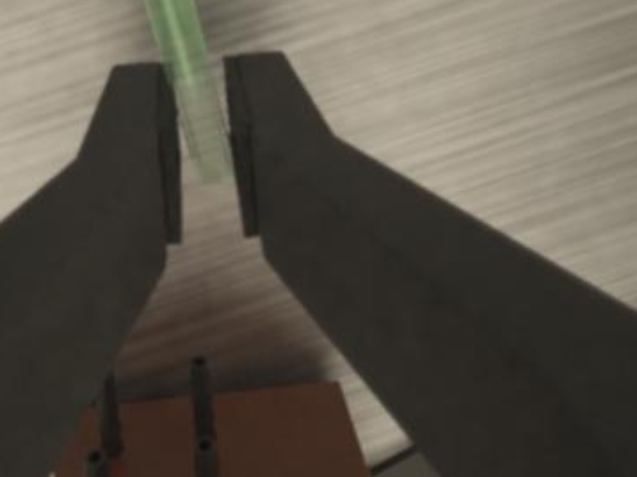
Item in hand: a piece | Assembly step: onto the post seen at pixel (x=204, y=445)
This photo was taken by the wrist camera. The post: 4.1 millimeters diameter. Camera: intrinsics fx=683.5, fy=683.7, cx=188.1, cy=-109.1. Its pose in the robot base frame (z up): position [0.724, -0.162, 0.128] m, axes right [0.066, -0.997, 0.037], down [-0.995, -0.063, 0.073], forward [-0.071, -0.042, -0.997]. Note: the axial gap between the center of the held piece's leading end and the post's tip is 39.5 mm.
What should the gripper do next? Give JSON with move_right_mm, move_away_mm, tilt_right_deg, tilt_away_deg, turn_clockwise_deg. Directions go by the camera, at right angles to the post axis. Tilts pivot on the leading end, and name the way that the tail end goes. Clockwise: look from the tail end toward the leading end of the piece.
{"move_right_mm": -5.4, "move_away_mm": -8.0, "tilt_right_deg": 9, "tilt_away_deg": 18, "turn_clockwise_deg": 0}
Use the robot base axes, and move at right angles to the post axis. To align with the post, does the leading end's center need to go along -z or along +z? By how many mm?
7.9 mm +z
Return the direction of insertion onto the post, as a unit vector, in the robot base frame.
[-0.99, -0.15, 0.00]
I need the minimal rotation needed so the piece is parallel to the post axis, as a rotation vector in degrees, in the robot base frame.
[-3, 17, -9]
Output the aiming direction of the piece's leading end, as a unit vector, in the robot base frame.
[-0.91, -0.30, -0.30]
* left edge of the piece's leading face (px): [196, 174]
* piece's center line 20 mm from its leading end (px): [188, 71]
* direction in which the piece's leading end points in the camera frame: [0.22, 0.90, 0.38]
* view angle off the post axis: 46.7 deg
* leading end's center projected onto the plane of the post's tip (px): [235, 399]
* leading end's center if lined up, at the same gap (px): [183, 199]
